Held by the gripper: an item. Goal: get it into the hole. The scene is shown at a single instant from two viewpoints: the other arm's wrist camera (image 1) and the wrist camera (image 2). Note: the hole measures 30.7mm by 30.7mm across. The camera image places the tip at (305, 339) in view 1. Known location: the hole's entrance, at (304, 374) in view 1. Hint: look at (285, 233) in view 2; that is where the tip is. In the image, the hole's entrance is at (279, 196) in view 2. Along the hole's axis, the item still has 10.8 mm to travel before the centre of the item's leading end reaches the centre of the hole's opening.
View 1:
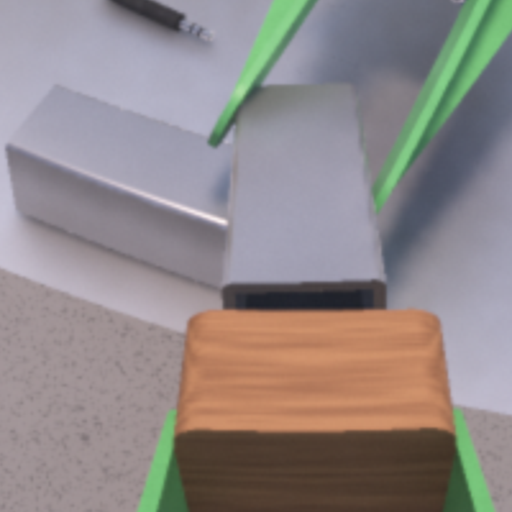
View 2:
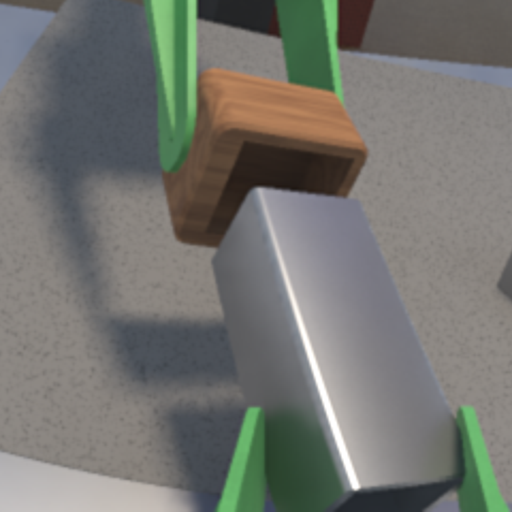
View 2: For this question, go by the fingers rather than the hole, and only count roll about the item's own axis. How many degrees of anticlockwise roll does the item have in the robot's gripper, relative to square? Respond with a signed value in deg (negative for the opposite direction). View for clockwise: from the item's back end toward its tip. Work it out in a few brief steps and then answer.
Across its tip, its midline runs from (229, 227) to (337, 238)
Square in the fingers, that would run from (225, 246) to (343, 220)
So it's rolled about 28° clockwise
So: -28
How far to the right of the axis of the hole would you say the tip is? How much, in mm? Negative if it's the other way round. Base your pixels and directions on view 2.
-2.1
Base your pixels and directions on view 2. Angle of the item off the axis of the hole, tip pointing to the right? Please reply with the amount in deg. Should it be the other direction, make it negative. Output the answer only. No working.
3
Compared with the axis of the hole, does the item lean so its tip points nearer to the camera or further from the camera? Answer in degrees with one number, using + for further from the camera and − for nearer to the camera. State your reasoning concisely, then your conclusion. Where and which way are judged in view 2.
Tip at (285, 233)
50 mm back along its center line: (344, 409)
If it were straight, that would be at (350, 394)
The difference has a component of 13.4 px further from the camera
At about 2.38 px/mm, that's 13.4 / 2.38 = 5.6 mm
Its back end leans asin(5.6 / 50) = 6° that way, so its tip points nearer to the camera
So: -6
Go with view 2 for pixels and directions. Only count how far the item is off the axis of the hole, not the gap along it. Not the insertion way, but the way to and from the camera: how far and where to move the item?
2.5 mm closer to the camera
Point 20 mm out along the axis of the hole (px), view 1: (304, 293)
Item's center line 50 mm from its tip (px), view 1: (300, 189)
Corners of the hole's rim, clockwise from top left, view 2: (244, 140), (355, 158), (311, 244), (204, 232)
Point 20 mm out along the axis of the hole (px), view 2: (301, 250)
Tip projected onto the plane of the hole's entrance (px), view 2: (274, 205)
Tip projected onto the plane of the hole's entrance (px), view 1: (305, 383)
